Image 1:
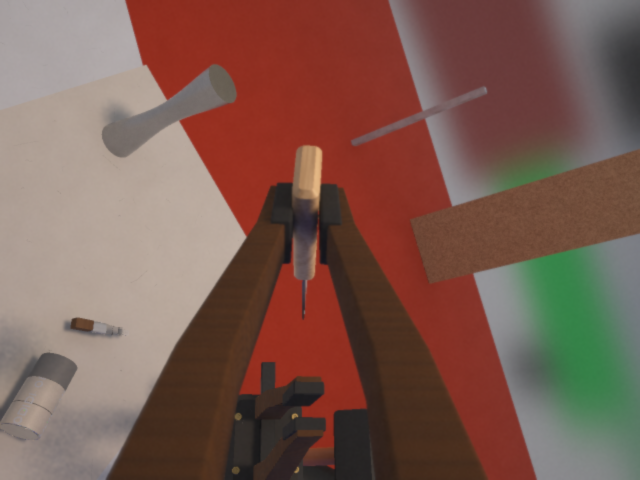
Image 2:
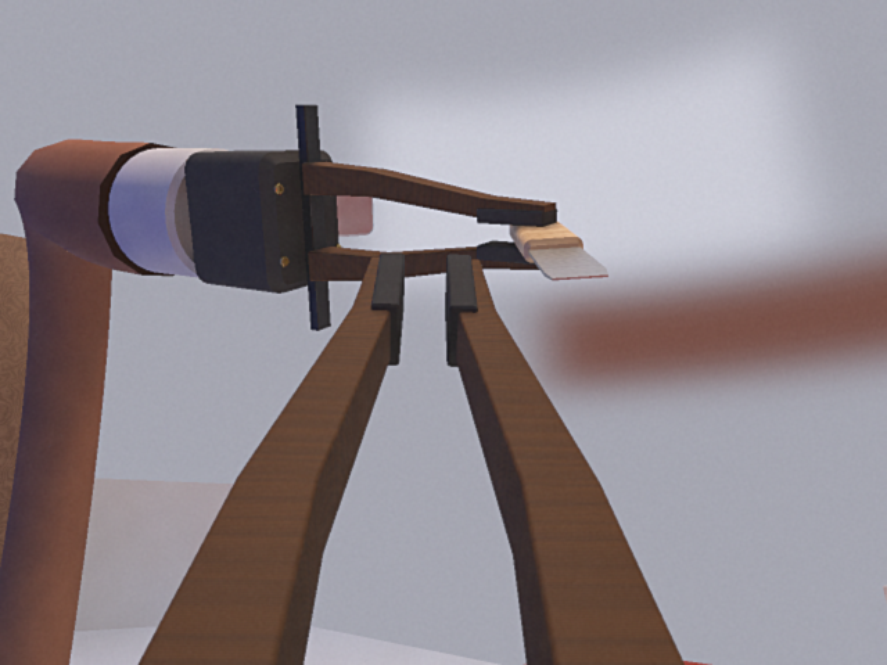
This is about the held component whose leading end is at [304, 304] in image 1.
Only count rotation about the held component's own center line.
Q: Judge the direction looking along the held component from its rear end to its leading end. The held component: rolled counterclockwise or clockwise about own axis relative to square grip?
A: Clockwise
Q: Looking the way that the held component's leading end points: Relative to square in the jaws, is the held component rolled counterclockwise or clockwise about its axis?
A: Clockwise
